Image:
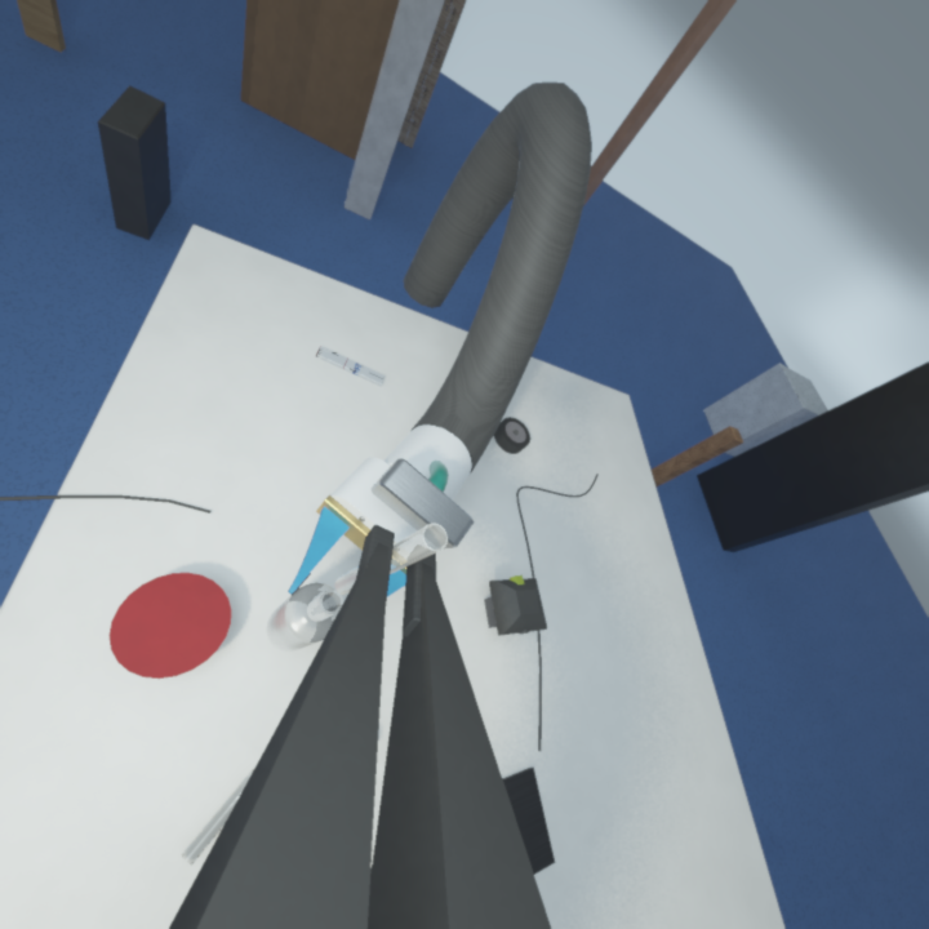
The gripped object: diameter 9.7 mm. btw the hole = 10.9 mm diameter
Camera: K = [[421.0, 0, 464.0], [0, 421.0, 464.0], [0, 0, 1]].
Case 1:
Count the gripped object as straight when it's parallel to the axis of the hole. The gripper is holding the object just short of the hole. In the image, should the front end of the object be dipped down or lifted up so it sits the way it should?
down
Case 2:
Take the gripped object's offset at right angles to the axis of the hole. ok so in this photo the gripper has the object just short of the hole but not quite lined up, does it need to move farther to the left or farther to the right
farther to the right
